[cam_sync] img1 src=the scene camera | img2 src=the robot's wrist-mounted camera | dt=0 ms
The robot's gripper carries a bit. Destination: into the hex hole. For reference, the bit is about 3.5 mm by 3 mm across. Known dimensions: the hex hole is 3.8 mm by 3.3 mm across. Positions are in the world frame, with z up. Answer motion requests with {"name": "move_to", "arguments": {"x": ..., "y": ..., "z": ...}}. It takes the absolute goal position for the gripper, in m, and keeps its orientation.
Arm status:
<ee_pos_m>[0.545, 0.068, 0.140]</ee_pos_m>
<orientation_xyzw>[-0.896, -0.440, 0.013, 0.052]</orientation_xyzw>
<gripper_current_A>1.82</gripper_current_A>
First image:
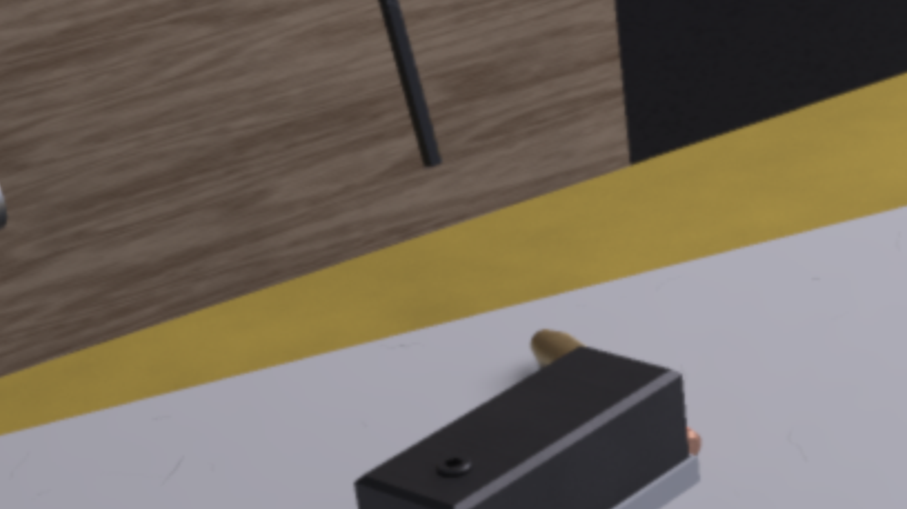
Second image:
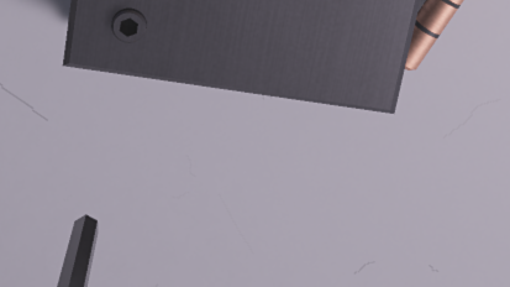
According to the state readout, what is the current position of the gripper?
[0.545, 0.068, 0.140]

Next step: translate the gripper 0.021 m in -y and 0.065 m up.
{"name": "move_to", "arguments": {"x": 0.545, "y": 0.047, "z": 0.205}}
